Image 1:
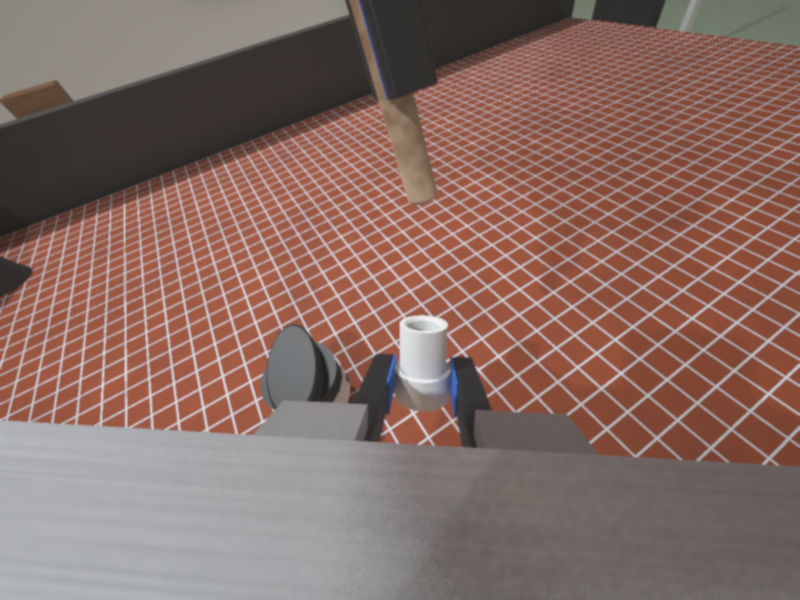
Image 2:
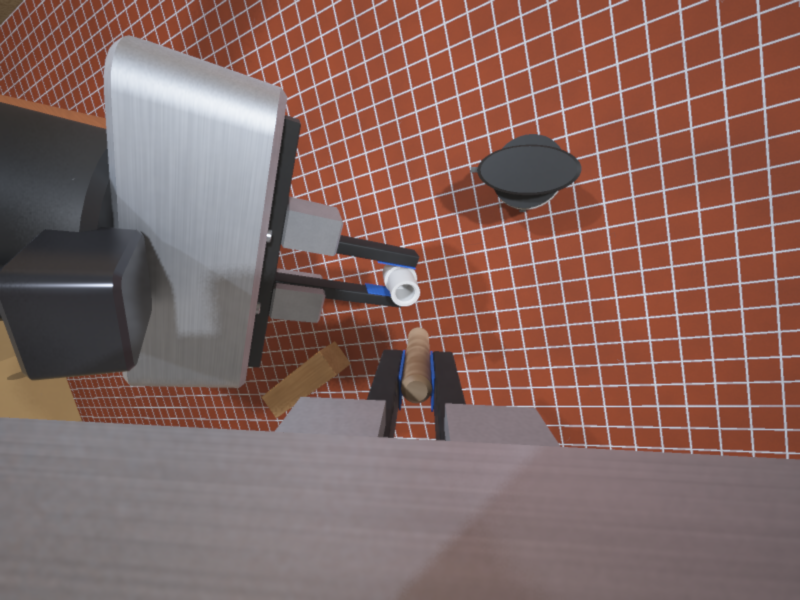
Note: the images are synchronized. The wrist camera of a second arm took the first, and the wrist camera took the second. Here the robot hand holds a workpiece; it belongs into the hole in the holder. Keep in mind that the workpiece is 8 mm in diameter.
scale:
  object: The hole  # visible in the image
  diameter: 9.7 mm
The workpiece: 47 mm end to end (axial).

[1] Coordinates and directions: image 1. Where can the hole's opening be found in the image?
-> [423, 323]

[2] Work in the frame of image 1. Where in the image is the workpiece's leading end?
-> [423, 200]

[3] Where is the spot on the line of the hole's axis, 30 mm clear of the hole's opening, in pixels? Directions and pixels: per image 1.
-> [425, 220]

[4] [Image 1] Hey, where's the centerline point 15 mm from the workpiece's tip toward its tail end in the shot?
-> [408, 141]

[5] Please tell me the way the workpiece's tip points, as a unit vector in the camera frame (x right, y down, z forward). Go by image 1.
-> [0.29, 0.80, 0.52]

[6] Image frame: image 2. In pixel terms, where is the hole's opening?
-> [405, 293]

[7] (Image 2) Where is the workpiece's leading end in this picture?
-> [418, 336]

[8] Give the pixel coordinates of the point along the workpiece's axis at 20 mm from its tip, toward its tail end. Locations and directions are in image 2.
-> [417, 354]

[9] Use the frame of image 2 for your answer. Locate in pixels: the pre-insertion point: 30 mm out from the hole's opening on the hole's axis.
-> [418, 330]

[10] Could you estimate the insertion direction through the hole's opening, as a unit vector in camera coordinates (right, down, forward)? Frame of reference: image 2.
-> [-0.16, -0.49, 0.86]

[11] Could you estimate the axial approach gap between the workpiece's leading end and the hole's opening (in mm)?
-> 35.4

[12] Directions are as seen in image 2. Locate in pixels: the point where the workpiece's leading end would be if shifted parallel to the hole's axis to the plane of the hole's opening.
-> [403, 292]

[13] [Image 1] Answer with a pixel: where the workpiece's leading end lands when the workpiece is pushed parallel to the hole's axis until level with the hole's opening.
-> [421, 325]

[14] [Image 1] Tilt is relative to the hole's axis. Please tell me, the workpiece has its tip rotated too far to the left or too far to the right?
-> Too far to the right.

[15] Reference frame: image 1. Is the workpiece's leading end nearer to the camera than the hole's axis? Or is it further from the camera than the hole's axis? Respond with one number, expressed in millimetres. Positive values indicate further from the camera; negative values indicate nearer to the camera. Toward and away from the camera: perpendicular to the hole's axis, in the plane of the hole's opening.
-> -1.3

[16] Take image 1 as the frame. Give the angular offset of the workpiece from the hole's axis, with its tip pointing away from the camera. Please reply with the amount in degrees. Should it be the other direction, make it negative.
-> 18.7

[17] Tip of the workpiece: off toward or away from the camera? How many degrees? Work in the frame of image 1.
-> Away, 18.7°

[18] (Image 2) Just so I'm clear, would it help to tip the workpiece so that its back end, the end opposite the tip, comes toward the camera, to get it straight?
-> No

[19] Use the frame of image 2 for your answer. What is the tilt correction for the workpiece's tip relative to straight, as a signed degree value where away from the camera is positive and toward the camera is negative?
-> -23.4°
